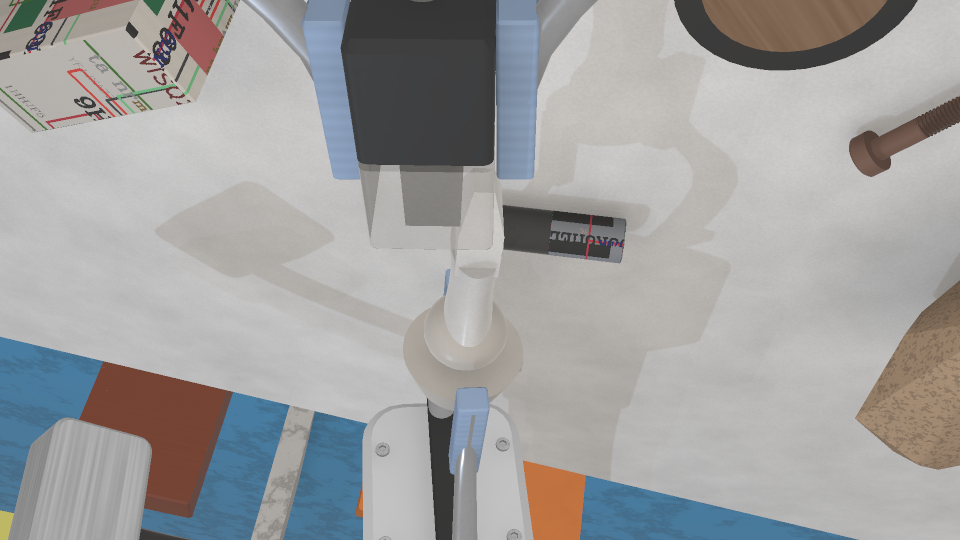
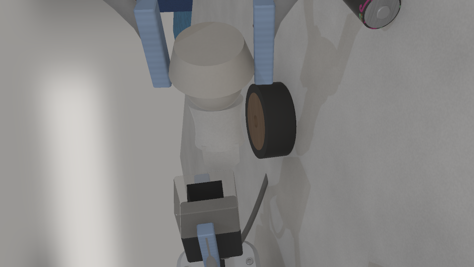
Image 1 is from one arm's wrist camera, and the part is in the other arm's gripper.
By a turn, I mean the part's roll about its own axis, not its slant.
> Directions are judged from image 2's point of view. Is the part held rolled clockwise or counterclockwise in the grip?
counterclockwise
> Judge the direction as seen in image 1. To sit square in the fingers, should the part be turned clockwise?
no
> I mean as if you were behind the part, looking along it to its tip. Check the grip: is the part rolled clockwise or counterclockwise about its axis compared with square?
counterclockwise
